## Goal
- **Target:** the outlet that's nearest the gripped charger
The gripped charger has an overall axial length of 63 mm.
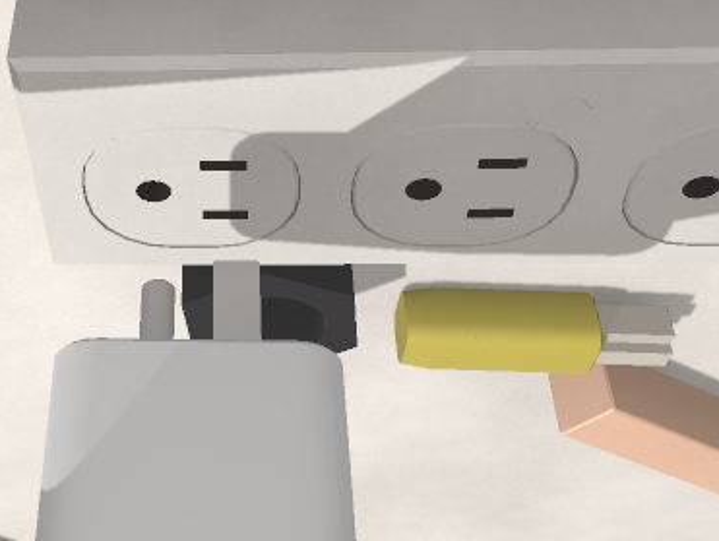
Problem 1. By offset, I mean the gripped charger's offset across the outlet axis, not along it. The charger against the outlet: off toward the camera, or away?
toward the camera

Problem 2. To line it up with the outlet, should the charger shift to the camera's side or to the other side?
the other side

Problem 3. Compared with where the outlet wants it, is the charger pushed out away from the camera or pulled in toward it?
Pulled in

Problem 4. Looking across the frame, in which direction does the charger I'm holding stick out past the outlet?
To the right.

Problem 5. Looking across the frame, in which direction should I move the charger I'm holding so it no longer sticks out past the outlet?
To the left.
